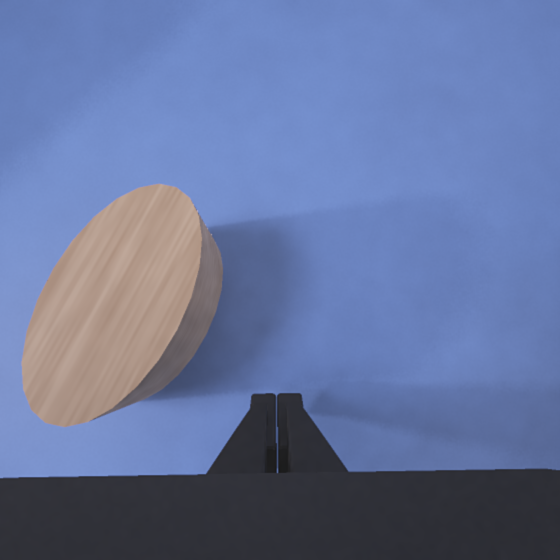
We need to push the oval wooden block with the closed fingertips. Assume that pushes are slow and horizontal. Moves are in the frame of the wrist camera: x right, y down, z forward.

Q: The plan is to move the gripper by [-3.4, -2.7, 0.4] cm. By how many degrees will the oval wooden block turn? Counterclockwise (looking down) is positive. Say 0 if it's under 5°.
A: 0

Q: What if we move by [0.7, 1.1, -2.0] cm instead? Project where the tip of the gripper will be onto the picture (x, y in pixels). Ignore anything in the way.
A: [301, 476]
